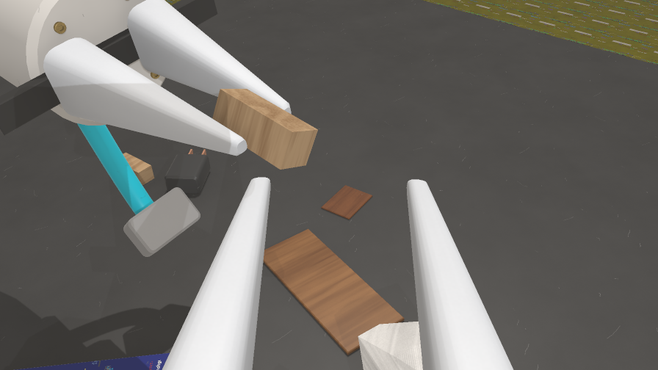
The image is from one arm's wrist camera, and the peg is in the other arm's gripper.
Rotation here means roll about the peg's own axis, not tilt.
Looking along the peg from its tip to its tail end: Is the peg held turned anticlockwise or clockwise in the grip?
clockwise

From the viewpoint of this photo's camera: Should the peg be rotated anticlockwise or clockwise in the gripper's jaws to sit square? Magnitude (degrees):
anticlockwise, 31°
